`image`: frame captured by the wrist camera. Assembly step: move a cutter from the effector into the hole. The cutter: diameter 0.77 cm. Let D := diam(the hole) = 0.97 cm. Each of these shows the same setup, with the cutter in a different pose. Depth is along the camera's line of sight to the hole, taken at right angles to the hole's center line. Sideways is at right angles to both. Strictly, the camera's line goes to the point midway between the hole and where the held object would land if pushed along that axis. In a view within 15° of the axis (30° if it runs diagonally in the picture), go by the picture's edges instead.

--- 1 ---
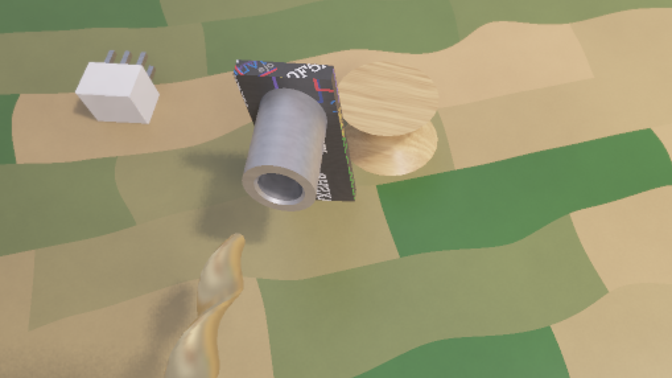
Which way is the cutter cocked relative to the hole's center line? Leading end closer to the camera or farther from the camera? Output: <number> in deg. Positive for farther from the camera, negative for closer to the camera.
16
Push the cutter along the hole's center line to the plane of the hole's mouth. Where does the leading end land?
(250, 175)

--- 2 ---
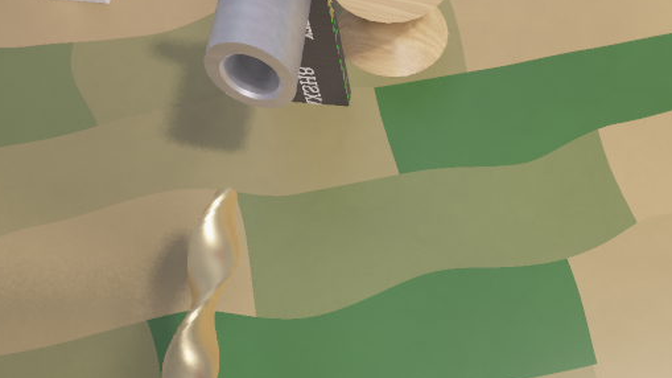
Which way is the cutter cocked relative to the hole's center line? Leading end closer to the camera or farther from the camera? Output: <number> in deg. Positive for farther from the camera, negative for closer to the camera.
0
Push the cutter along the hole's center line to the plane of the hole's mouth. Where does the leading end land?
(250, 77)

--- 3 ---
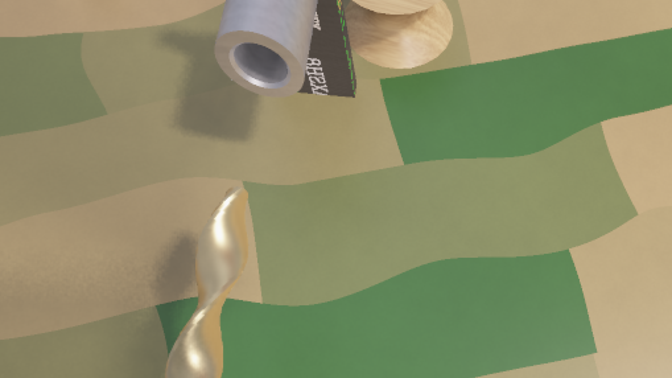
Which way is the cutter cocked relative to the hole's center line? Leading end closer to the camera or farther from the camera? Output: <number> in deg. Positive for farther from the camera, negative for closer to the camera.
-2
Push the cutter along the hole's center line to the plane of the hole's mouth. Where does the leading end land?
(264, 59)

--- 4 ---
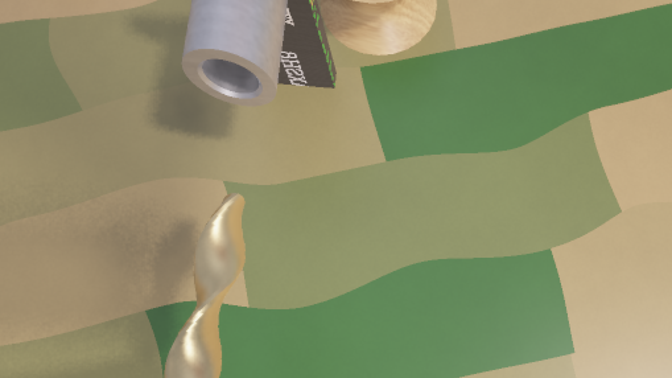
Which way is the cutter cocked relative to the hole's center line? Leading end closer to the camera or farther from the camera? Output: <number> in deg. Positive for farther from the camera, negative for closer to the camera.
9
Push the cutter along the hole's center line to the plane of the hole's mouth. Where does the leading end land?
(250, 78)

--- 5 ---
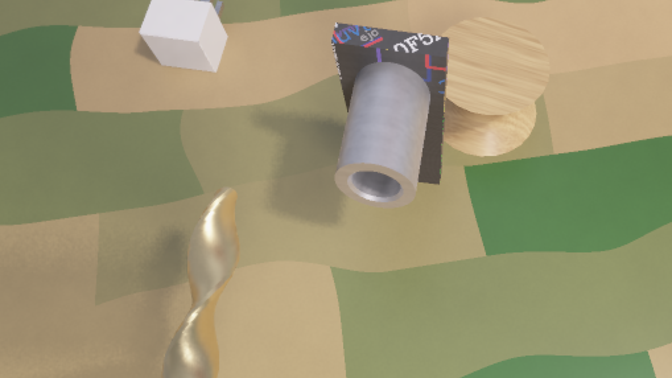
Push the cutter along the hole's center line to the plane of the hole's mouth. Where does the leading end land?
(240, 143)

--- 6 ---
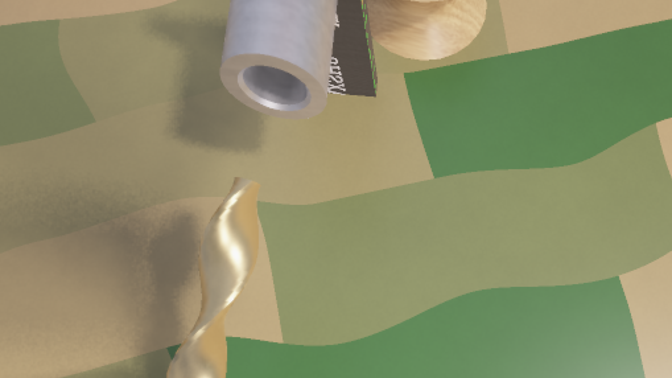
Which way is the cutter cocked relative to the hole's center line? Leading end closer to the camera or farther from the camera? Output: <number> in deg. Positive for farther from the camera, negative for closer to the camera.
-18
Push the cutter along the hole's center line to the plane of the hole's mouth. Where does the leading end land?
(262, 71)

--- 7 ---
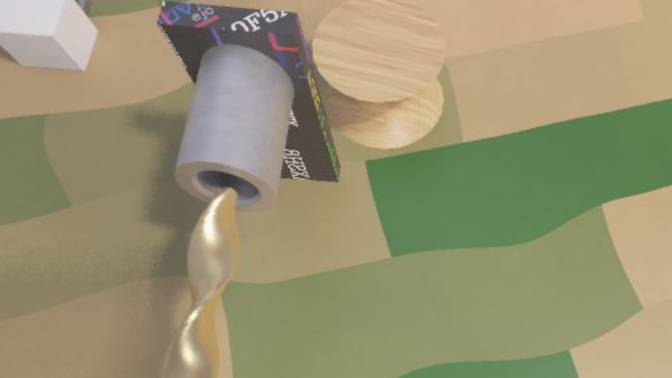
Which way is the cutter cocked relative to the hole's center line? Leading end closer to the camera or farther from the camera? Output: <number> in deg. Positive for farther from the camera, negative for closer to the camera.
0
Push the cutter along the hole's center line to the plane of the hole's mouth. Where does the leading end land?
(227, 189)
